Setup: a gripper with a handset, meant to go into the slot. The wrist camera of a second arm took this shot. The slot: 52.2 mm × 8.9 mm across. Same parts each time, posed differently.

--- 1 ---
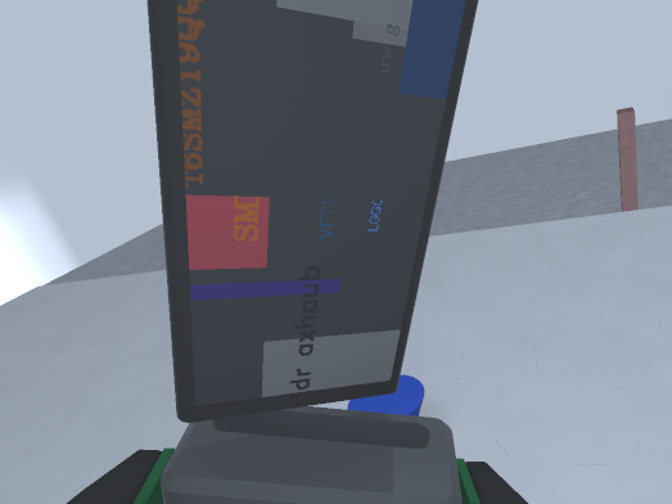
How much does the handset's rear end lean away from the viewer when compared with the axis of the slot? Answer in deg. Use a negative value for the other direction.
-1
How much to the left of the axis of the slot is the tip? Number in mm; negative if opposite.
6.4
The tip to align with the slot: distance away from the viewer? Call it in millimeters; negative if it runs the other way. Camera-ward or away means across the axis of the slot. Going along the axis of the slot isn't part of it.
-0.7
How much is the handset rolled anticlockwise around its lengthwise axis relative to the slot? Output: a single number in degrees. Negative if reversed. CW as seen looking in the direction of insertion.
23

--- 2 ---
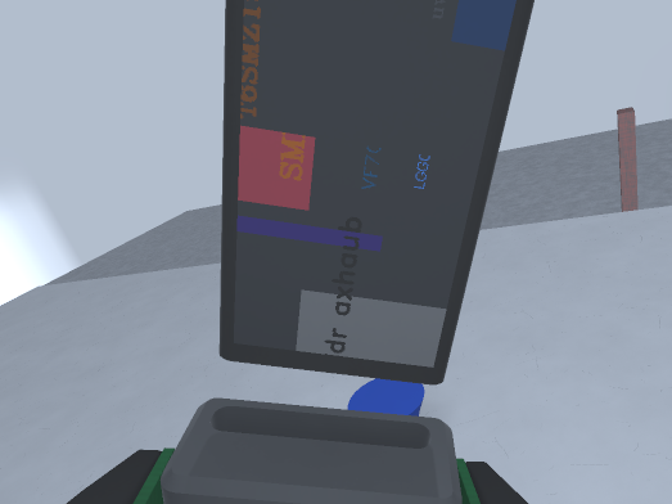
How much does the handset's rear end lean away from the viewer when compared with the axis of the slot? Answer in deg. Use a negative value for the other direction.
4
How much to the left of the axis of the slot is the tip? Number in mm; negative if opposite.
-1.9
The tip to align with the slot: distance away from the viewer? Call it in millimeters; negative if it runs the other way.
-1.9
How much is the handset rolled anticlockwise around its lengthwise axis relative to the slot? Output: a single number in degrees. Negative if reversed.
2

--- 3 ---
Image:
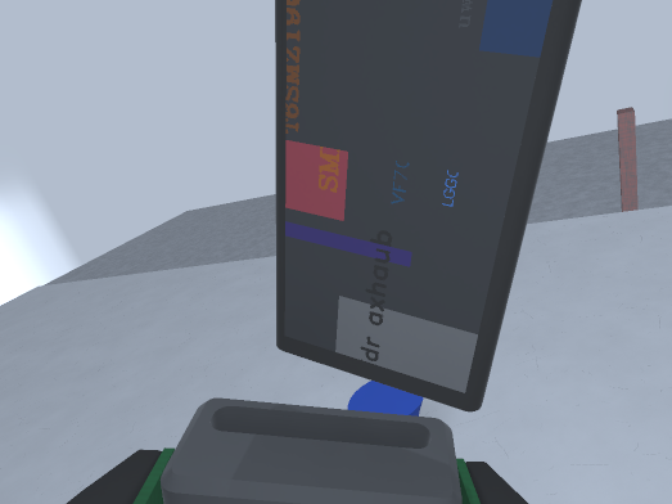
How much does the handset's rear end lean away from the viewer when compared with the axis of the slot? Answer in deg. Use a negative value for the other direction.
0
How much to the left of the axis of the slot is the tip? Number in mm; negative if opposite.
-11.1
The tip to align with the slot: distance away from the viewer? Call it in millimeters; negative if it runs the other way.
-2.9
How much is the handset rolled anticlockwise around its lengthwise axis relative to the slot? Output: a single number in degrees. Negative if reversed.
-21

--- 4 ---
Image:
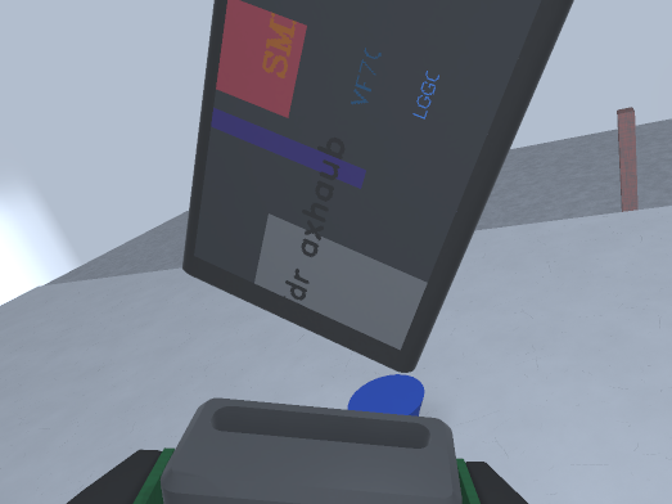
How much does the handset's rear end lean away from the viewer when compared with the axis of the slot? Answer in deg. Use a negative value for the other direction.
-3
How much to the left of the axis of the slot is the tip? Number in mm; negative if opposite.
6.2
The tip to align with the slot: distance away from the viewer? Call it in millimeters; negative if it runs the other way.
4.9
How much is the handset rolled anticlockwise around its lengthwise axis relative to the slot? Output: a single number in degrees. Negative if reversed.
-17

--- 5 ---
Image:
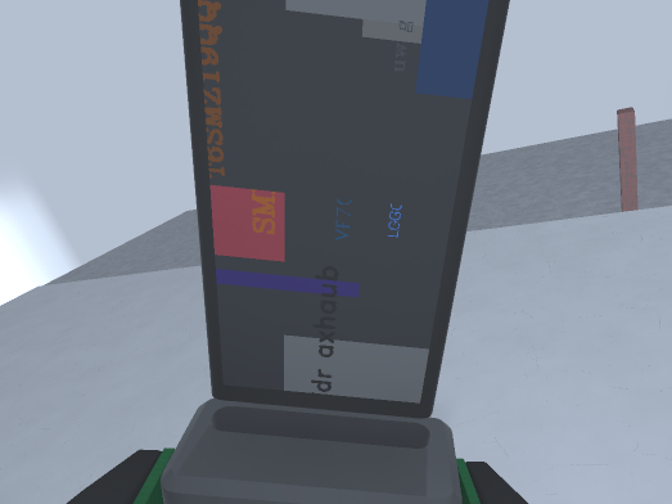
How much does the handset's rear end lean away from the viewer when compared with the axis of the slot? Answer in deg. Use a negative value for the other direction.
0
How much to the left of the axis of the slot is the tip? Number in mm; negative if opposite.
0.0
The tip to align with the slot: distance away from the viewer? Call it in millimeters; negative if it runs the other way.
0.0
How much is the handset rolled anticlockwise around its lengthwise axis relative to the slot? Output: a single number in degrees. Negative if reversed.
0

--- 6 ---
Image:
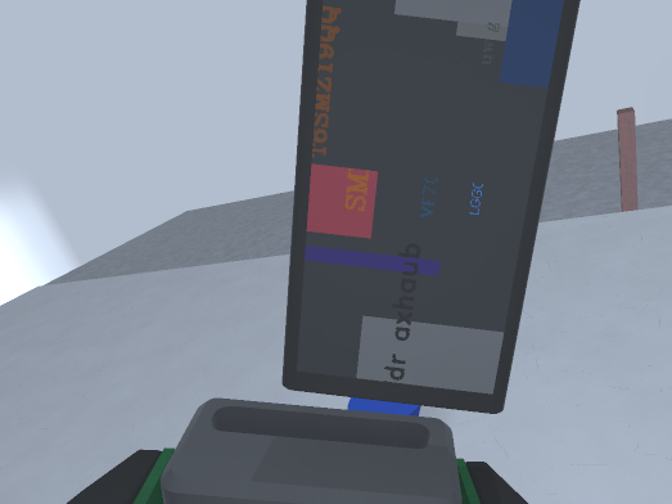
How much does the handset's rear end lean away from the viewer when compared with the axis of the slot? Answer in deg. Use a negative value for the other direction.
14
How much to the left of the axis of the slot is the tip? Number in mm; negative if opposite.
-15.7
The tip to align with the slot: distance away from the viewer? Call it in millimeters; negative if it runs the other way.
0.3
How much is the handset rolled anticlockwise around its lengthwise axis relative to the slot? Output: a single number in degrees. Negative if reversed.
-2

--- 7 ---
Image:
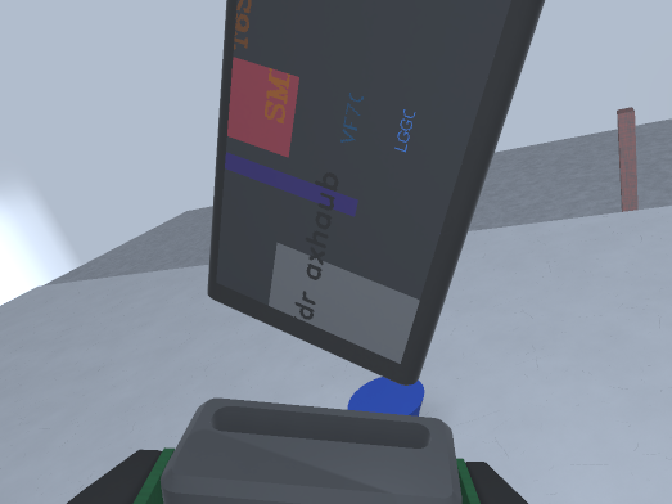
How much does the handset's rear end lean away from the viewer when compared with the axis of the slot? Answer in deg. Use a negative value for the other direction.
-2
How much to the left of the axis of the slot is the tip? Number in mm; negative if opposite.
3.8
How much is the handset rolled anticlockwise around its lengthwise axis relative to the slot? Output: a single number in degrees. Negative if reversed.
-22

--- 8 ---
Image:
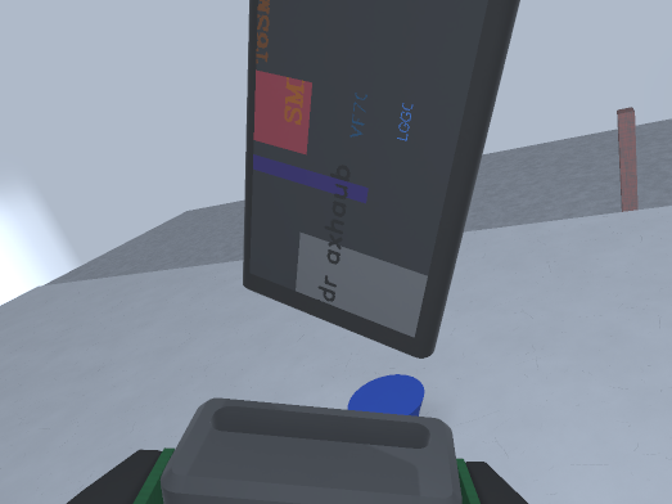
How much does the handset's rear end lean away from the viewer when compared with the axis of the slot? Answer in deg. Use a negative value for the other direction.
0
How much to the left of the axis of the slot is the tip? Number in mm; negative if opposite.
-1.1
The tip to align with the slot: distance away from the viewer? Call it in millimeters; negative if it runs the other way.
-10.4
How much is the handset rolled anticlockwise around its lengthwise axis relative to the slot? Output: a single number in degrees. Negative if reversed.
-25
